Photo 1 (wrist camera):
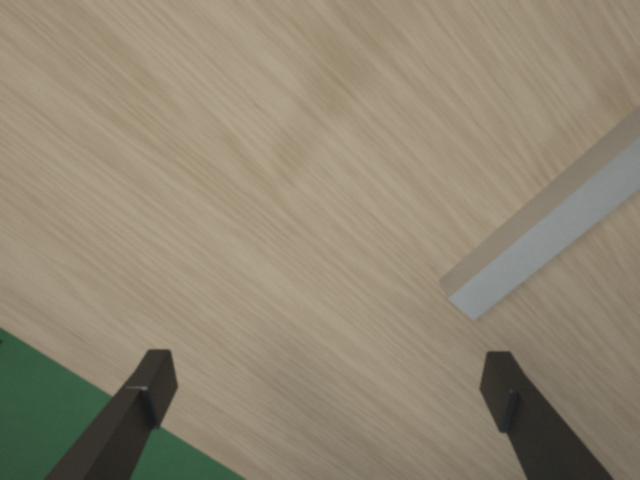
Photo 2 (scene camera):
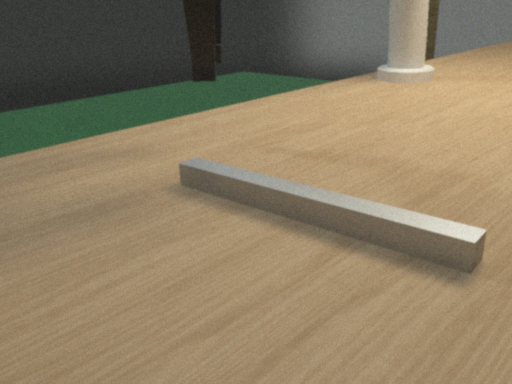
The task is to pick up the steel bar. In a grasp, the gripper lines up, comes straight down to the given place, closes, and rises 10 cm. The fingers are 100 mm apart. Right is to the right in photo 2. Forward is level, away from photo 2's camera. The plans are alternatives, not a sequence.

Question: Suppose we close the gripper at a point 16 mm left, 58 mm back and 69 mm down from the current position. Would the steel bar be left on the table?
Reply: Yes

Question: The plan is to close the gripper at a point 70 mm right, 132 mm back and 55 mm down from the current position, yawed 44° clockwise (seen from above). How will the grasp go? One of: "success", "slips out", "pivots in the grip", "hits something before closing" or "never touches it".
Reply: never touches it

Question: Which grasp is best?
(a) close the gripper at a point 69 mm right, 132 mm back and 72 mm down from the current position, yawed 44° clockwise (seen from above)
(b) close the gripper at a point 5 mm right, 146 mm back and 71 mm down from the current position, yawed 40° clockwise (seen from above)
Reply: (a)

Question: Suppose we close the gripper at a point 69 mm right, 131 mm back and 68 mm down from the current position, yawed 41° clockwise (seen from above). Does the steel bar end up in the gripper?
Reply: Yes.

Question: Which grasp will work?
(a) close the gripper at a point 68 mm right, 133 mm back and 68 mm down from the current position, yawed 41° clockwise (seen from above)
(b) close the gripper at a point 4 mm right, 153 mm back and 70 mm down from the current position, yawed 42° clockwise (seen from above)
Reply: (a)

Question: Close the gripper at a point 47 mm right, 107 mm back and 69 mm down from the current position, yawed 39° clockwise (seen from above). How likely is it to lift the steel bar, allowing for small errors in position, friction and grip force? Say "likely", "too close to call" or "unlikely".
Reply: likely

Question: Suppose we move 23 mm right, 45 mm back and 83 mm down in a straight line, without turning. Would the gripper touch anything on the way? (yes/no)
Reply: yes

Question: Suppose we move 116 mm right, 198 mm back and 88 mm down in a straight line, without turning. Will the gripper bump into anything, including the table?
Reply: Yes
